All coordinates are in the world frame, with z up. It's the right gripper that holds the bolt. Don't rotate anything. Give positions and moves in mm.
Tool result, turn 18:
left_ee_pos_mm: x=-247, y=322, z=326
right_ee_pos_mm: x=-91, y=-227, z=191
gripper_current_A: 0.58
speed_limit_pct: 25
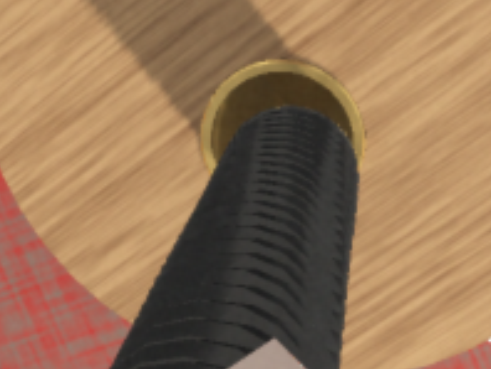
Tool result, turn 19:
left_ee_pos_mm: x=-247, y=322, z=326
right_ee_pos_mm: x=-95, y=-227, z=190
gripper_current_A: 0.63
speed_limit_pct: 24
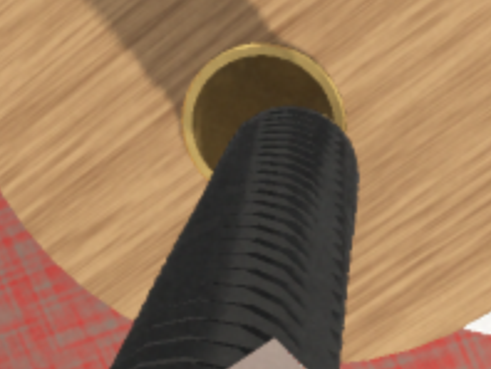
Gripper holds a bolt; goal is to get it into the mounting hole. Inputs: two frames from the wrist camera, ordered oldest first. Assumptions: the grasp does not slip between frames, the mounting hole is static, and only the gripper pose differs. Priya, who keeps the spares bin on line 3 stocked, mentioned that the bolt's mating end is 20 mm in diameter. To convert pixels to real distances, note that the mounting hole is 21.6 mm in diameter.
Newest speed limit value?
24%
